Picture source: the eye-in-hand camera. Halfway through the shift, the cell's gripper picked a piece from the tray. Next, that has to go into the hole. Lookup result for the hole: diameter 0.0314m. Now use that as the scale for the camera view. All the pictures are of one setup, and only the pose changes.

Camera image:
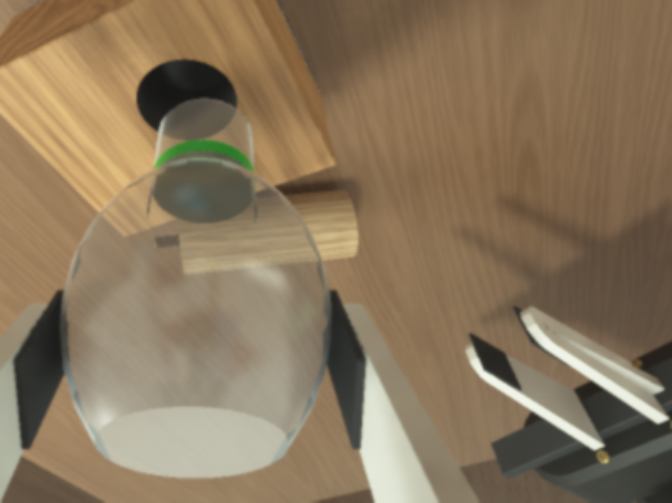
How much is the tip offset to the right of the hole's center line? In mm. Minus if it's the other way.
+6.4

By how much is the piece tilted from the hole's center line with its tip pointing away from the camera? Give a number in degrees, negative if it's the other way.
0.0

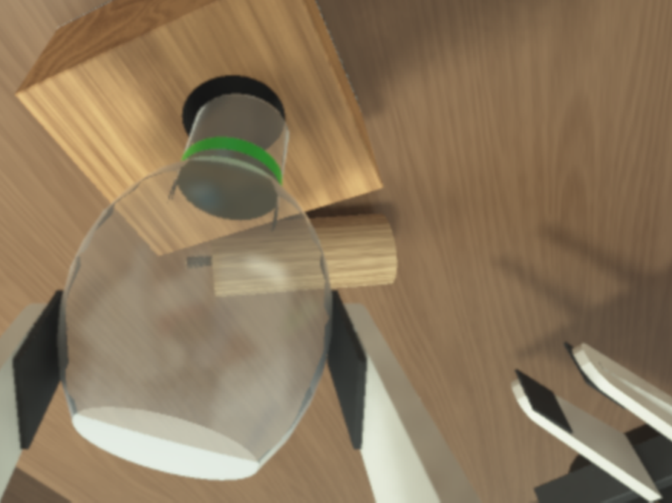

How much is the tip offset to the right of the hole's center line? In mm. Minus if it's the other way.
+2.7

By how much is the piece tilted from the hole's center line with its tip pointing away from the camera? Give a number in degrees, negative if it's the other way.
-5.0

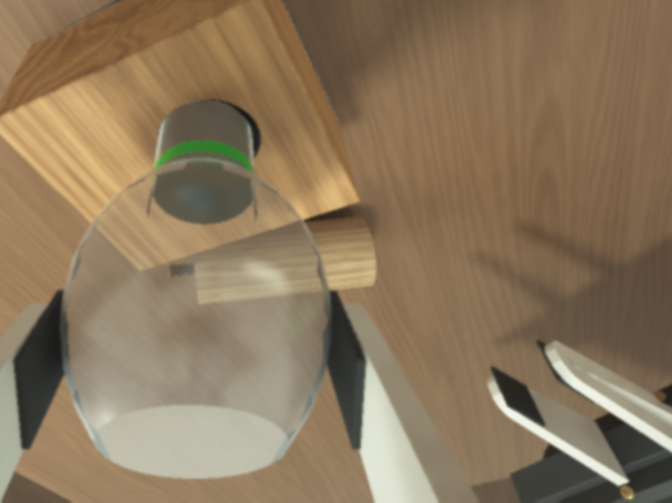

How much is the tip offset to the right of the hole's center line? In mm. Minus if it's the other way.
-1.2

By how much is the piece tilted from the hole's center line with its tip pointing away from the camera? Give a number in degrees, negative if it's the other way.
0.0

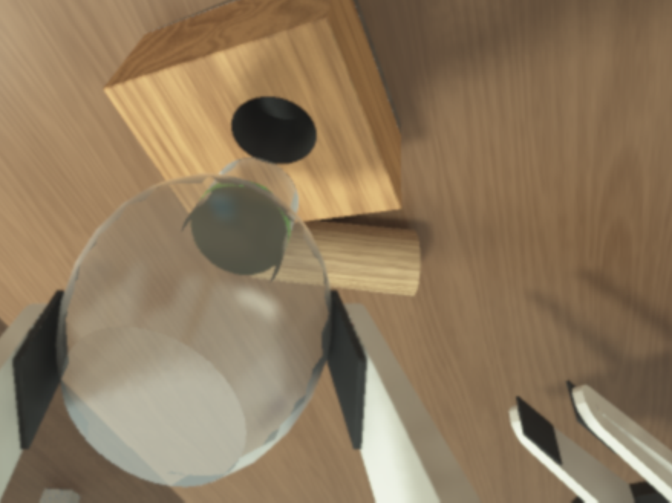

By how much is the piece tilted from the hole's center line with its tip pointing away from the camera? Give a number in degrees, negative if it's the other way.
+19.7

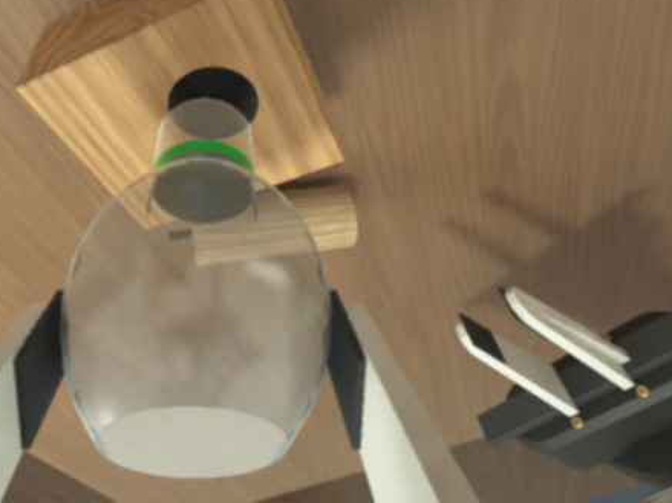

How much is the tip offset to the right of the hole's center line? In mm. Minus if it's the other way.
-2.7

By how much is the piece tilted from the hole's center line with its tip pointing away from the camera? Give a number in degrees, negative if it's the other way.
0.0

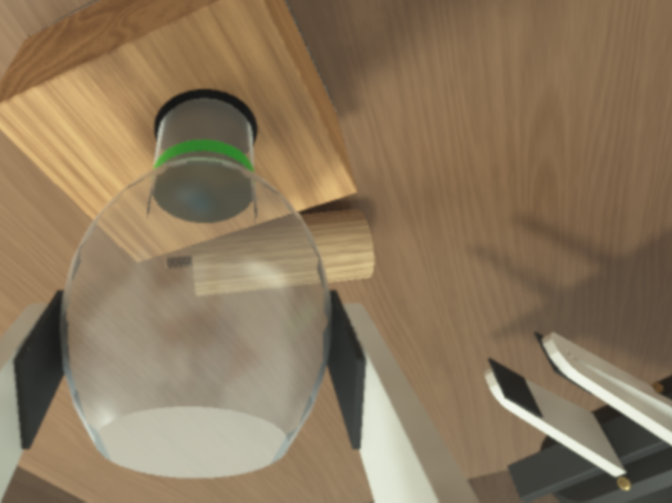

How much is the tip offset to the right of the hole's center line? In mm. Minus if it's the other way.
0.0

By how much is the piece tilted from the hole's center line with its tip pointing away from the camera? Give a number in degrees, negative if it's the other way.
0.0

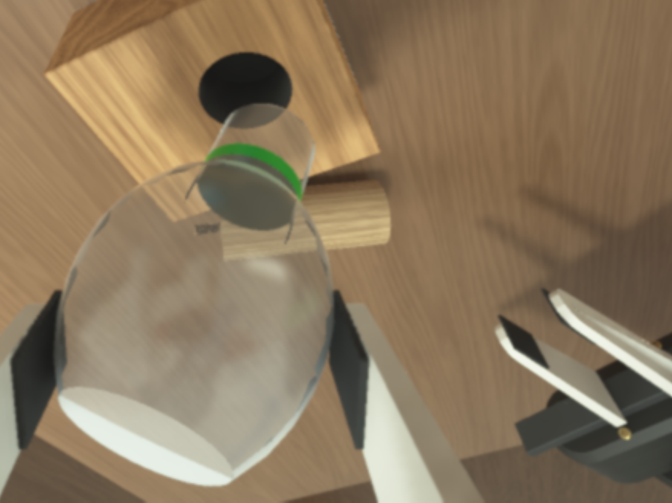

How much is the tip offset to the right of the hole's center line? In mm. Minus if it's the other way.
+6.3

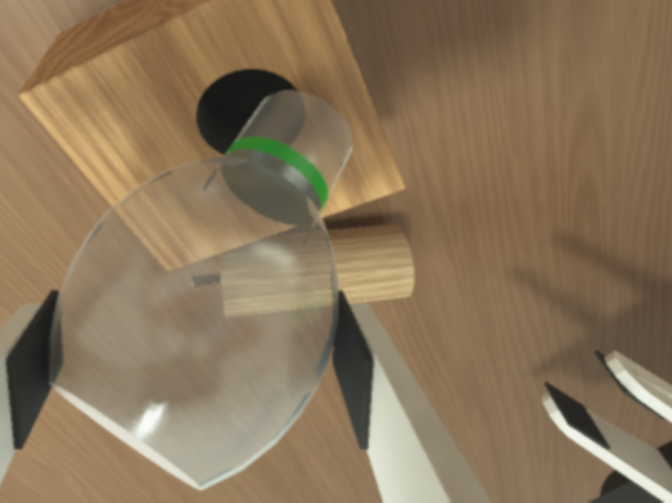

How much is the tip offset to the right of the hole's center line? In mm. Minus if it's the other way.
+14.7

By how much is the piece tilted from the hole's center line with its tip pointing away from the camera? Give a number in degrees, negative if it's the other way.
-10.1
